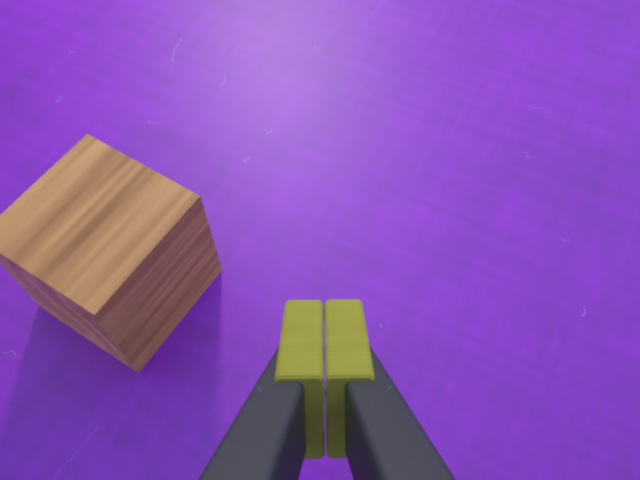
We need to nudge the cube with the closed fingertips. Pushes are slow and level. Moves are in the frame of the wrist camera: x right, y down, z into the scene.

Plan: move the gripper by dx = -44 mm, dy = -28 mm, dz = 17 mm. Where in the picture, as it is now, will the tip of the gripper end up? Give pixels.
(161, 221)

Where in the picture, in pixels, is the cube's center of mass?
(113, 255)

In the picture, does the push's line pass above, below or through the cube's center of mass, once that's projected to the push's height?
Above it

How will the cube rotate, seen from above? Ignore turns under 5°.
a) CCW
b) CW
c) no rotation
a

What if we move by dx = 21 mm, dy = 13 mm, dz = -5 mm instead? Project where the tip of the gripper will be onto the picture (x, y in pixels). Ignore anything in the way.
(413, 390)

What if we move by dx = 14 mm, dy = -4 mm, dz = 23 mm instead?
(372, 306)

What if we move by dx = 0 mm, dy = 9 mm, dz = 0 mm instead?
(323, 370)

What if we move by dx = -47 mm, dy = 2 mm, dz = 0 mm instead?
(131, 340)

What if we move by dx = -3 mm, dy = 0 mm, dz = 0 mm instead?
(313, 333)

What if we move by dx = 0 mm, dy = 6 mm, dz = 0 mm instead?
(323, 357)

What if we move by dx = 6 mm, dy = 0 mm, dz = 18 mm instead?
(346, 323)

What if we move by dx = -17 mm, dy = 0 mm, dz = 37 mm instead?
(267, 315)
